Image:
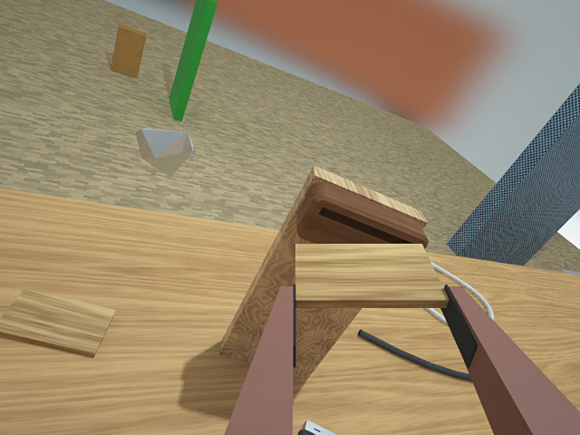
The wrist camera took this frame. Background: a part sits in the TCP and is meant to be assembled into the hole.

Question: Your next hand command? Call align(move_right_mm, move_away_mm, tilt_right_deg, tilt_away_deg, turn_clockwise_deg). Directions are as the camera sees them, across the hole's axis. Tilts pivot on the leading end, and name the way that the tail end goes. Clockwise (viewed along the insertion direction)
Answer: align(7.6, 9.2, 0, 0, 25)
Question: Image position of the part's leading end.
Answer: (358, 247)
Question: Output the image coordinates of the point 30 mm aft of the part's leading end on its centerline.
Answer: (369, 293)
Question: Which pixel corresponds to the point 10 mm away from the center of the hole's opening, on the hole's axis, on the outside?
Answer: (373, 241)
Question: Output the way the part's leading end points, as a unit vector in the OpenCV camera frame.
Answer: [0.00, -0.53, 0.85]
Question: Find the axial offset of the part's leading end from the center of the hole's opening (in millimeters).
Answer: 23.3 mm
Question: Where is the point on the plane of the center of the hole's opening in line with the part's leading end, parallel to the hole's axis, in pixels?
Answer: (351, 219)
